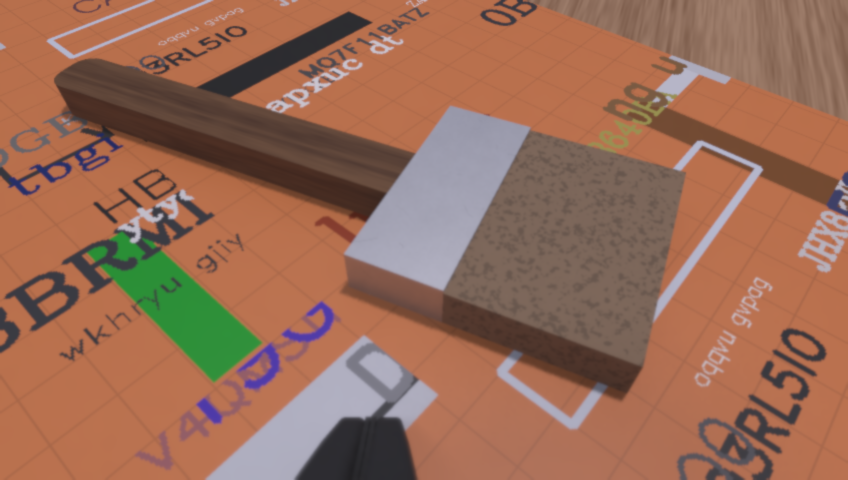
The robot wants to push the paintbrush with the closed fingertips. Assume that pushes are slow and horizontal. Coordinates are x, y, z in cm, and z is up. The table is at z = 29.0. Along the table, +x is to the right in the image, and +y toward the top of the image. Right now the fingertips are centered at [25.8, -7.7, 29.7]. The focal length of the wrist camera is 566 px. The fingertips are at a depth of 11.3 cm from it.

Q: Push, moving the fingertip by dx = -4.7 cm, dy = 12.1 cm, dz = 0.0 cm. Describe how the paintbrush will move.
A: It slides, and turns clockwise by about 20° (seen from above).

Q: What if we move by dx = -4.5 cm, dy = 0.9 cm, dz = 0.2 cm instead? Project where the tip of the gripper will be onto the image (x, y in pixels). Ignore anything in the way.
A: [154, 380]

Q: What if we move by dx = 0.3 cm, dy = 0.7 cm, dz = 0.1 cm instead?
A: [389, 396]

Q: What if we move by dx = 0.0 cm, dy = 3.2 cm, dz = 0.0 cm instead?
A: [379, 297]
